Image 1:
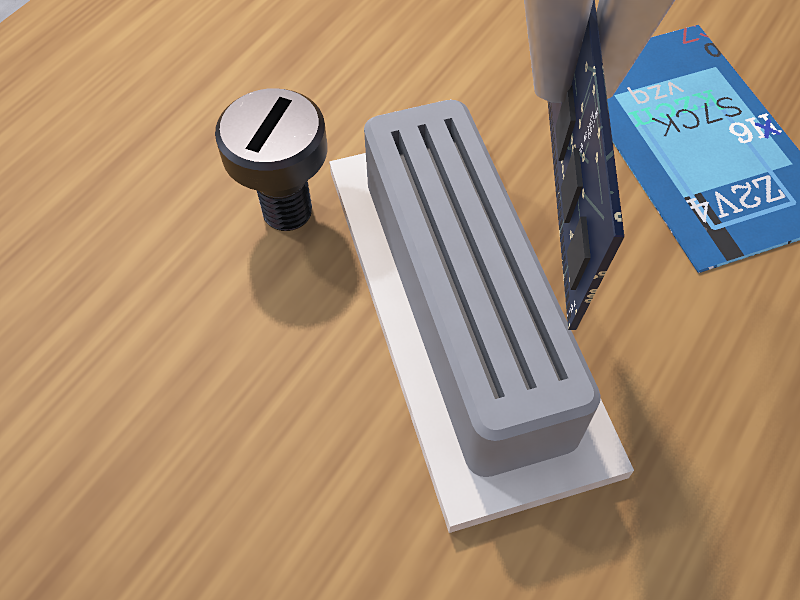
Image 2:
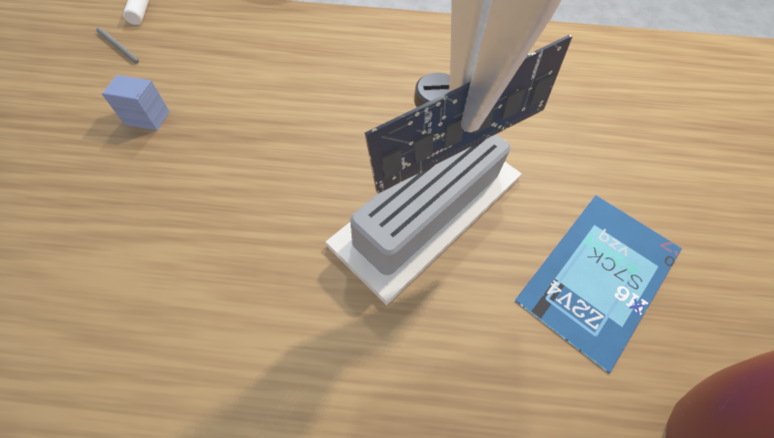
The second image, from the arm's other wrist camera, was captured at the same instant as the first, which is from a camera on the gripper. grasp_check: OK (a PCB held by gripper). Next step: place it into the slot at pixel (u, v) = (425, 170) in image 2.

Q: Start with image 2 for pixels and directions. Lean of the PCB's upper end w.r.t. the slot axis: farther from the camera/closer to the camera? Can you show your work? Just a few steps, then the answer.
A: If it were straight, the PCB would be seen about 42° from end-on
It's seen about 37° from end-on
Its upper end leans 42 - 37 = 5° closer to the camera, so its leading end points farther from the camera
=> closer

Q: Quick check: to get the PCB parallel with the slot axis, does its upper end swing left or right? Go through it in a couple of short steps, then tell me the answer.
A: Leading end at (462, 149)
10 mm back along its center line: (464, 134)
If it were straight, that would be at (467, 133)
The difference has a component of 2.3 px left
At about 2.43 px/mm, that's 2.3 / 2.43 = 0.9 mm
Its upper end leans asin(0.9 / 10) = 5° that way, so its leading end points right
=> right

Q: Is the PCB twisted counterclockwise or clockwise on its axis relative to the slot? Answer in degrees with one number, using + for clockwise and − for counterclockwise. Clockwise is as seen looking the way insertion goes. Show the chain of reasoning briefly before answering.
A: Across its leading end, its midline runs from (381, 190) to (539, 111)
Matched to the slot, that would run from (397, 209) to (519, 96)
So it's rolled about 17° clockwise
=> 17

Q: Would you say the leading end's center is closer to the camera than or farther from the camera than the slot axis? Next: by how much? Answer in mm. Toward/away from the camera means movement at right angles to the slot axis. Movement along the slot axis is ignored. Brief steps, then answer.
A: Image 2: leading end at (462, 149), slot at (425, 170)
Image 1: leading end at (555, 144), slot at (442, 250)
Let g be the gap along the axis, d the offset away from image 2's camera, and s the offset to the right in image 2
s ≈ 15.0 mm
In image 2 it looks 11.7 mm out along the axis: 0.62 g + 0.78 d - 0.04 s = 11.7
In image 1 it looks 22.6 mm across the axis (right is positive): -0.78 d + 0.62 s = 22.6
Solving: g = 41.3 mm, d = -17.1 mm
=> closer, 17.1 mm

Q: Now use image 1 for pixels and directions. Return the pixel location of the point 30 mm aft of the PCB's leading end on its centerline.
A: (582, 48)

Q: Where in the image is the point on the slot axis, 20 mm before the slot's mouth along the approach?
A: (445, 203)

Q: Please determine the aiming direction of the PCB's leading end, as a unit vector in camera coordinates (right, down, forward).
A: [0.01, 0.40, 0.92]

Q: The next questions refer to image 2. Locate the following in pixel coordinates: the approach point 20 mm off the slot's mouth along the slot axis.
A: (430, 146)

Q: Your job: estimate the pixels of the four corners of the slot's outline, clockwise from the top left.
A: (369, 213), (471, 130), (474, 132), (372, 216)

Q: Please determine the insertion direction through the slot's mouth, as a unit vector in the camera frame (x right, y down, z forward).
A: [-0.02, 0.51, 0.86]

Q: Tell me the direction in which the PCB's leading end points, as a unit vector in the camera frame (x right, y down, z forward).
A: [0.09, 0.45, 0.89]

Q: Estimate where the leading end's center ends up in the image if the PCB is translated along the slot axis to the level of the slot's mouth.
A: (446, 201)

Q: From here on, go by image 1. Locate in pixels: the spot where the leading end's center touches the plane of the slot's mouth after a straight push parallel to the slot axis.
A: (530, 252)

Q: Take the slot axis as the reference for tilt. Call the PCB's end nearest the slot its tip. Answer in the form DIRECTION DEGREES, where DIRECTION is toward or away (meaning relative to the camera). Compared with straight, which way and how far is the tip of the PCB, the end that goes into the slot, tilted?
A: away 7

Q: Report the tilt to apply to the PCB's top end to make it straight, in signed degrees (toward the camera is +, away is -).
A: -7°
